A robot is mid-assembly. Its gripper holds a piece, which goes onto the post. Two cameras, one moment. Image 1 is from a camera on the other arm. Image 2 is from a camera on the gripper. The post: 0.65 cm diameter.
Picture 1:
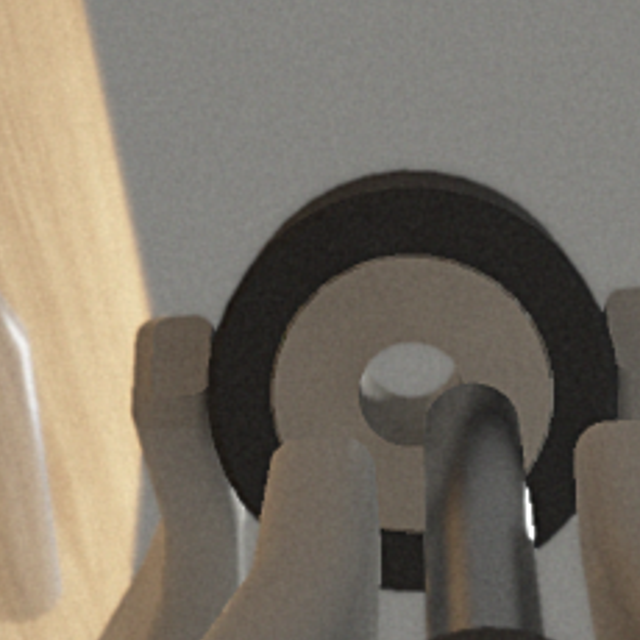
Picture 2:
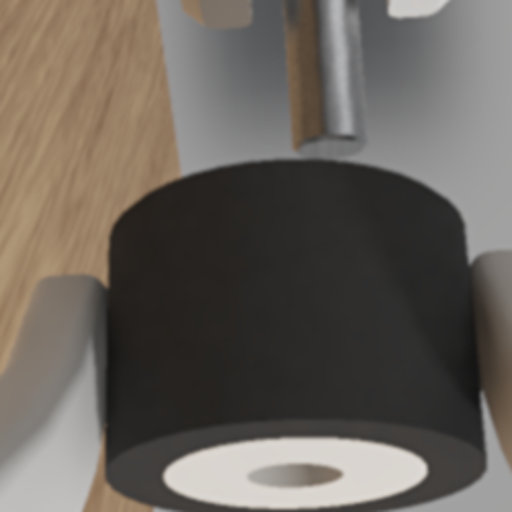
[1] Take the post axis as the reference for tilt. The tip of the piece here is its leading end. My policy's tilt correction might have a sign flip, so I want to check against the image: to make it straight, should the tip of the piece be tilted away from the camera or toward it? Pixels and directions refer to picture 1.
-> The tip should be tilted away from the camera.
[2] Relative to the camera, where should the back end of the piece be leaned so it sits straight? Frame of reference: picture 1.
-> Toward the camera
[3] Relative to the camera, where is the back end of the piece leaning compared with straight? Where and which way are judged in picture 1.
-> Away from the camera
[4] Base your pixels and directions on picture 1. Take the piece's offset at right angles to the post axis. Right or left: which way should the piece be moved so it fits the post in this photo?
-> right
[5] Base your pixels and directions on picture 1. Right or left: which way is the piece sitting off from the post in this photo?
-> left
